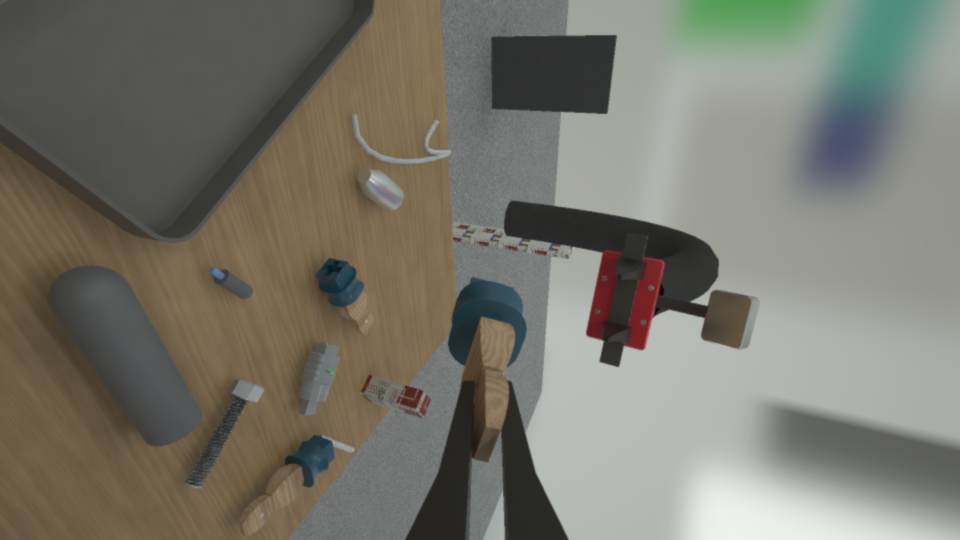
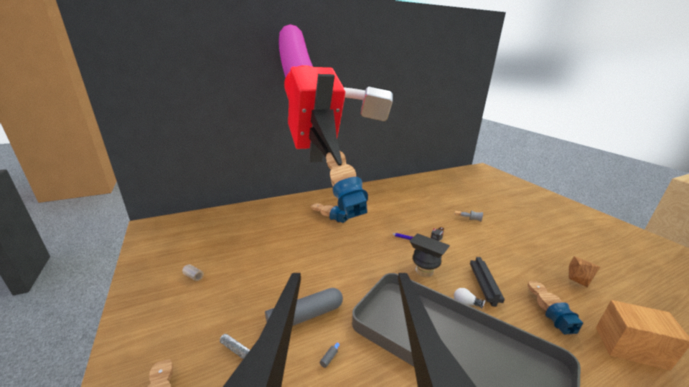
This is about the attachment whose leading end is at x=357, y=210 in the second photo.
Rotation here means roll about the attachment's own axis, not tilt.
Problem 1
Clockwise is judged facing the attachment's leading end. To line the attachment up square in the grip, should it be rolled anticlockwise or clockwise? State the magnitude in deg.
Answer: Clockwise, 16 degrees

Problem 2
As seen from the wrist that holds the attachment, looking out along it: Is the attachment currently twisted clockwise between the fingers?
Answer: Yes

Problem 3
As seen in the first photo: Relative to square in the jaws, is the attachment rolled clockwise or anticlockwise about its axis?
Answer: Clockwise

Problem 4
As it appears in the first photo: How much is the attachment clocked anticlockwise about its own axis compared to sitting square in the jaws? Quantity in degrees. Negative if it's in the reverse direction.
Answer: -16
